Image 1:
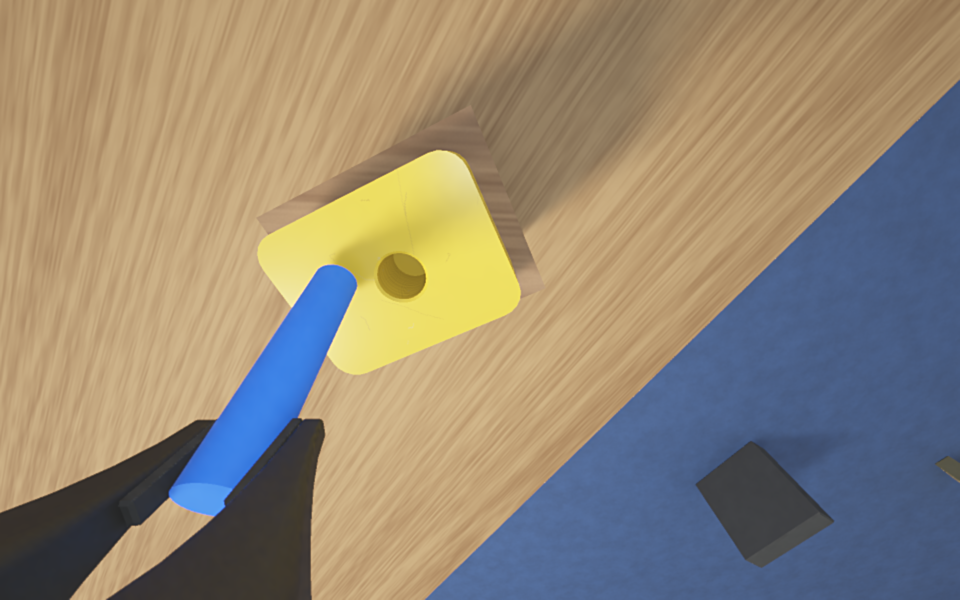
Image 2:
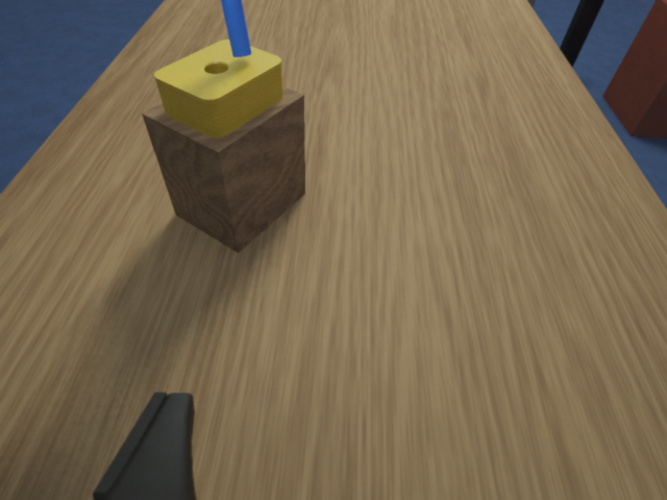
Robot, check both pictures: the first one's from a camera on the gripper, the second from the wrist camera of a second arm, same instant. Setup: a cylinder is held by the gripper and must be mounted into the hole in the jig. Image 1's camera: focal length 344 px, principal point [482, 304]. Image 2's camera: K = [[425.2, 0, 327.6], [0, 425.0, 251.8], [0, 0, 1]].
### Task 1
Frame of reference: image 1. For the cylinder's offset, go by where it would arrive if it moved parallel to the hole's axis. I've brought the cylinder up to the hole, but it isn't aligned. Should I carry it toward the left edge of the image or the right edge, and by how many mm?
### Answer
The right edge, 19.4 mm
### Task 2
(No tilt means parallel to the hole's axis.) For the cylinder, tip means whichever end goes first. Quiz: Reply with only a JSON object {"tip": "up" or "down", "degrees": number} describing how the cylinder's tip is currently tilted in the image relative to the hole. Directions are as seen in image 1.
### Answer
{"tip": "up", "degrees": 14}
